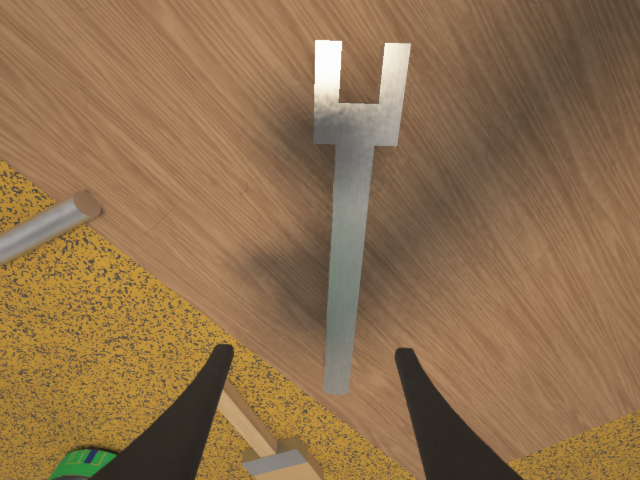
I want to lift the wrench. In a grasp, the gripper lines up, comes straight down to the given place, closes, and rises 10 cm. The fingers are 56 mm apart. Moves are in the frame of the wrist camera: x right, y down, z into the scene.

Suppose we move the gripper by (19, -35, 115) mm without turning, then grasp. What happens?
It's held firmly, and lifts cleanly.

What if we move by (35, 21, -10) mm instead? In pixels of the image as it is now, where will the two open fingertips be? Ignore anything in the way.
(337, 426) and (513, 430)

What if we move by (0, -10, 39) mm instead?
(256, 299) and (375, 301)

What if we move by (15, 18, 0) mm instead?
(277, 401) and (438, 404)

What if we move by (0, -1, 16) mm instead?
(245, 333) and (385, 336)
